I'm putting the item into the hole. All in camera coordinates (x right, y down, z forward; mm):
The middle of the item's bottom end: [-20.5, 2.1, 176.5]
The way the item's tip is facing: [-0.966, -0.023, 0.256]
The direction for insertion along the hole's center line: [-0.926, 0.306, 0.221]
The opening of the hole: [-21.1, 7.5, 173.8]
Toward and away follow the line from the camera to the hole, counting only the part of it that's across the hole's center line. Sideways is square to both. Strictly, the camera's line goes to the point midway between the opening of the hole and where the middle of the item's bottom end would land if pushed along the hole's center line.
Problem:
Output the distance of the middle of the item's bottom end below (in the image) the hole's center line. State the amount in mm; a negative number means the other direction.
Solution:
-5
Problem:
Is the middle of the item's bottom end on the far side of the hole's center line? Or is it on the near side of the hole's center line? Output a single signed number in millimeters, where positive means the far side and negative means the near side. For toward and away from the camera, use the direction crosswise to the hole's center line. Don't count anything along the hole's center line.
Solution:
3
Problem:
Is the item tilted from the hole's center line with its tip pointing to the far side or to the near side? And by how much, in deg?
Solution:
3 degrees to the far side
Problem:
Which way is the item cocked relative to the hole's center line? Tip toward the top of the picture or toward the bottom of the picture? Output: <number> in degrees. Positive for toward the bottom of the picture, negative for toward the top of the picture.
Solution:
-19
